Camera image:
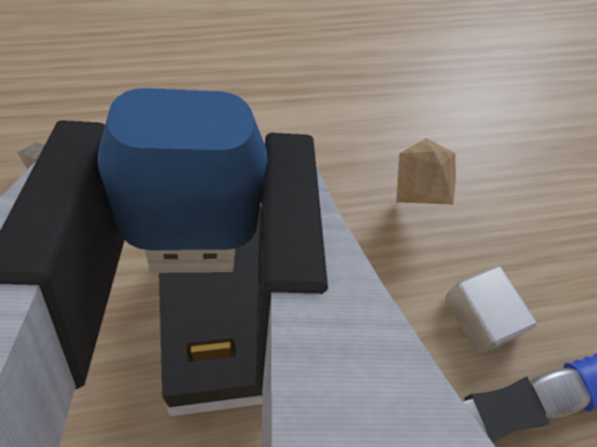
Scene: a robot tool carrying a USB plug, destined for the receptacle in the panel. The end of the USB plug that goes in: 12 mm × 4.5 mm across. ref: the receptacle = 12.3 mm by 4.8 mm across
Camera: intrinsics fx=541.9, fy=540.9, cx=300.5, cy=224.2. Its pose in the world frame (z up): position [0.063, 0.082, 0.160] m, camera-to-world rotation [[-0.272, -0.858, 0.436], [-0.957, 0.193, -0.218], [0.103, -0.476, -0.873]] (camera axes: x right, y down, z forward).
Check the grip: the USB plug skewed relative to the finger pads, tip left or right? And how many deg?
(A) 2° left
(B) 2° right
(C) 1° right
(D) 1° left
A
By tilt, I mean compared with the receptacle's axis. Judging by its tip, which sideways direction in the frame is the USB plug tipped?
Left
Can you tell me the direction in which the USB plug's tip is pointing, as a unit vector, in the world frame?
[0.00, 0.04, -1.00]
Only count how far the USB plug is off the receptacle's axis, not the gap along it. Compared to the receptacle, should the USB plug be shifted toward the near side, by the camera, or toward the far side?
Toward the far side, 3 mm.
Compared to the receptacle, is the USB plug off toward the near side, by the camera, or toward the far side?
Toward the near side, 3 mm.
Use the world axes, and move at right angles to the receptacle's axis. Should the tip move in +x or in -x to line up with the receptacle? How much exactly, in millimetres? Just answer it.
+x, 3 mm
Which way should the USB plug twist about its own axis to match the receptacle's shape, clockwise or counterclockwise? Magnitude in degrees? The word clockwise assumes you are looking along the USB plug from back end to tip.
counterclockwise, 4°
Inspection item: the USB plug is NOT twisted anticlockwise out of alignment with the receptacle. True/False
True
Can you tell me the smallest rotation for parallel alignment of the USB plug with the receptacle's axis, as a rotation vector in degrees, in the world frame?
[-2, 0, 0]
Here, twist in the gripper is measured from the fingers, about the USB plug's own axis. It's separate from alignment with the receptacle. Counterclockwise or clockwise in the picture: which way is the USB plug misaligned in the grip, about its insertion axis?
counterclockwise
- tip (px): (192, 259)
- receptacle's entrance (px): (210, 349)
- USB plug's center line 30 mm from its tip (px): (183, 132)
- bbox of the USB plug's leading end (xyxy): [149, 245, 233, 273]
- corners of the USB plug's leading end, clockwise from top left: (151, 245), (232, 245), (233, 272), (149, 273)
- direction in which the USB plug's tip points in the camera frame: [-0.14, 0.48, 0.87]
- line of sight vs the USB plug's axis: 25°
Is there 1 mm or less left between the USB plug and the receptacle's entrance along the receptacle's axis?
no
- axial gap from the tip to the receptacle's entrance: 60 mm
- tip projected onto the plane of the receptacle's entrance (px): (210, 362)
